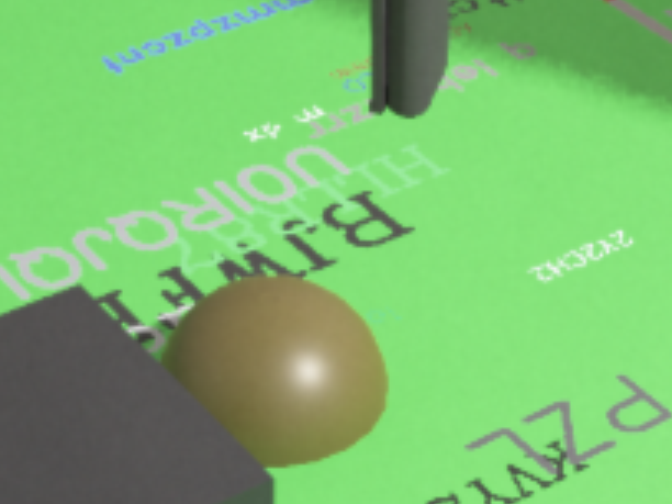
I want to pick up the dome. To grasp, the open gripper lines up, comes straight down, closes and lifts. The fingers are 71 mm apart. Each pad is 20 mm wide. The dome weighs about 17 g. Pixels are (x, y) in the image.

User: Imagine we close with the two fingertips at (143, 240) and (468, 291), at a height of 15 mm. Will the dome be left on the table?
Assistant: Yes.
